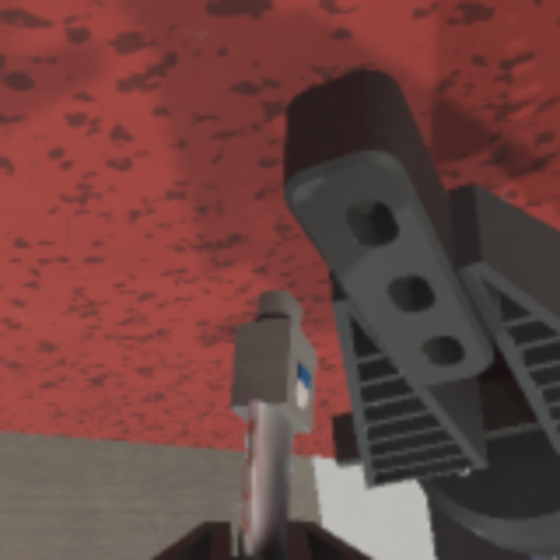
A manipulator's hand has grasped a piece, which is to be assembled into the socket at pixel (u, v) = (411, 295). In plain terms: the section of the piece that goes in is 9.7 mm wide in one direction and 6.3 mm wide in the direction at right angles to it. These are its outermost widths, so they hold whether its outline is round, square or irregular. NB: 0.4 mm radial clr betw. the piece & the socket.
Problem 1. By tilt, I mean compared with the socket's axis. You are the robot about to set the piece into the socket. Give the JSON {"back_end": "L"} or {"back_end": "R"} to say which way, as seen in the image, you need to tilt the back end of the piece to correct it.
{"back_end": "R"}
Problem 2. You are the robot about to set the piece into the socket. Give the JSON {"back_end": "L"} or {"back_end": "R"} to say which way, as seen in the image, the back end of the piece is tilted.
{"back_end": "L"}
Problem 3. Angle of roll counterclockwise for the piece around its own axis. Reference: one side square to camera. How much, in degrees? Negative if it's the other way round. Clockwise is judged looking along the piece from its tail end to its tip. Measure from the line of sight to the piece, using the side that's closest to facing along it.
22
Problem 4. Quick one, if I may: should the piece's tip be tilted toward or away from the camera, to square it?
Away
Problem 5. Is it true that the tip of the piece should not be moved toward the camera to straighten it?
Yes
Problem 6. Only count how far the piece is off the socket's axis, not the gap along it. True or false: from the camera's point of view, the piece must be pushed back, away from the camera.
True
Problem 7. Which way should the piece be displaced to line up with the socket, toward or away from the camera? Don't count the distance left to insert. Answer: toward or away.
away
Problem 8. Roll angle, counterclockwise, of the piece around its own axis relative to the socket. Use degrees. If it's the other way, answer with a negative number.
-6
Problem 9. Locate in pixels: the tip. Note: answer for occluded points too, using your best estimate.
(280, 303)
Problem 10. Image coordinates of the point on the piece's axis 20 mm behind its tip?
(272, 416)
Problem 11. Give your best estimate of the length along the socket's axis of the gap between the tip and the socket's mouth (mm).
3.6 mm
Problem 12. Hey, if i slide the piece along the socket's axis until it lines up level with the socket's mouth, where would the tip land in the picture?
(280, 285)
